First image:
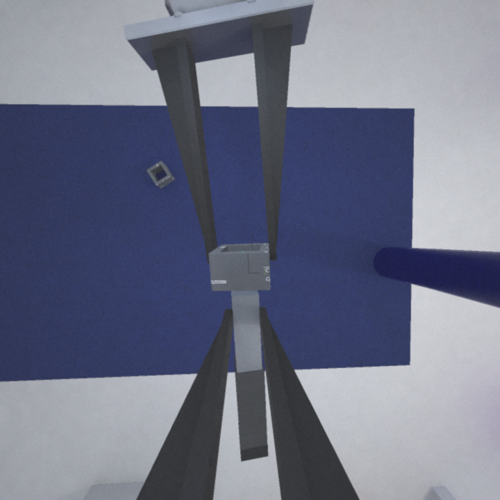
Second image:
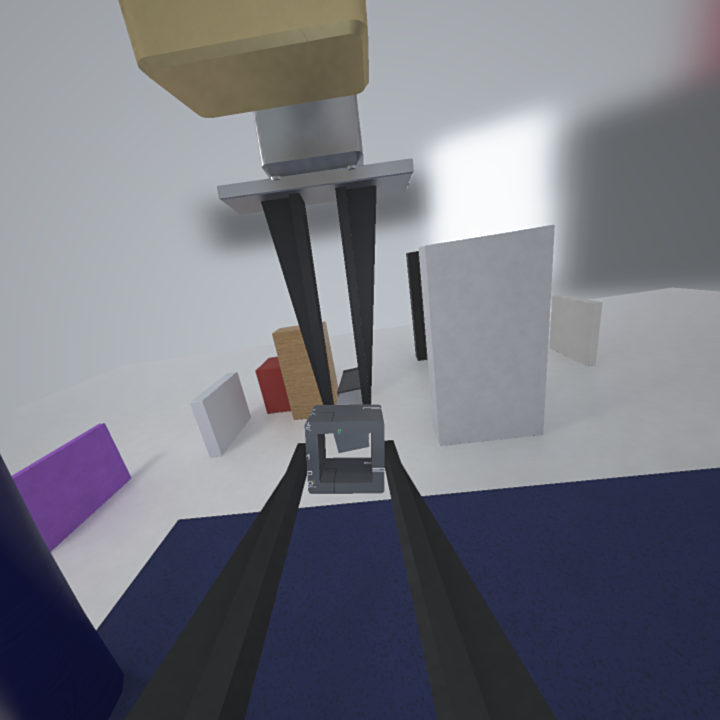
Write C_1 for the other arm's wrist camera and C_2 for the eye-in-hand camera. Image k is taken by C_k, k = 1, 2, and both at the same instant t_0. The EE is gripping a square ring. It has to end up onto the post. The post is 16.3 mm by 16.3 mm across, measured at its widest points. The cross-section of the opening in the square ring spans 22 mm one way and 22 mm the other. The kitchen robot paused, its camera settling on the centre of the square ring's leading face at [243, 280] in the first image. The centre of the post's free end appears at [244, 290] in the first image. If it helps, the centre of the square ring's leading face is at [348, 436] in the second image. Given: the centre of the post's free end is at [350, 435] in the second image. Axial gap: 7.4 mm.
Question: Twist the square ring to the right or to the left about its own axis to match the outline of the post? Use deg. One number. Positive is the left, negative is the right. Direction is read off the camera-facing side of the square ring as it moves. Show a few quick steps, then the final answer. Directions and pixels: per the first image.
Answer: Across its leading end, its midline runs from [218, 281] to [270, 280]
Matched to the post, that would run from [217, 283] to [269, 278]
So it's rolled about 12° to the left
Answer: -12

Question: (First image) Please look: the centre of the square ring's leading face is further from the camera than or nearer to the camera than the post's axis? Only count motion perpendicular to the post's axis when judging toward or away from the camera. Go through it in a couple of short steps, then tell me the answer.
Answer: The first image: leading end at [243, 280], post at [244, 290]
The second image: leading end at [348, 436], post at [350, 435]
Let g be the gap along the axis, d the offset away from the first image's camera, and s the offset to the right in the first image
s ≈ 0.2 mm
In the first image it looks 5.7 mm out along the axis: 0.93 g + 0.37 d = 5.7
In the second image it looks 0.4 mm out along the axis: 0.43 g + 0.88 d + 0.23 s = 0.4
Solving: g = 7.4 mm, d = -3.2 mm
Answer: nearer
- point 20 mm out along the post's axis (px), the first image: [242, 259]
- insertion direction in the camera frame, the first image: [0.05, 0.98, 0.18]
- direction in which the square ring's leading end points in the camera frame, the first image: [0.05, 0.98, 0.18]
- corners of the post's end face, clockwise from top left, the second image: [330, 424], [362, 417], [369, 446], [338, 453]
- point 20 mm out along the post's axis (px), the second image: [348, 455]
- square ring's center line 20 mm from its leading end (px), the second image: [345, 457]
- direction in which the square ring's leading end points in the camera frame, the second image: [0.01, -0.18, 0.98]
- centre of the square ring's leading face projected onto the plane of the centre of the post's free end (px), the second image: [348, 430]
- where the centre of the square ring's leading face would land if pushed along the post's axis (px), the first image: [244, 292]
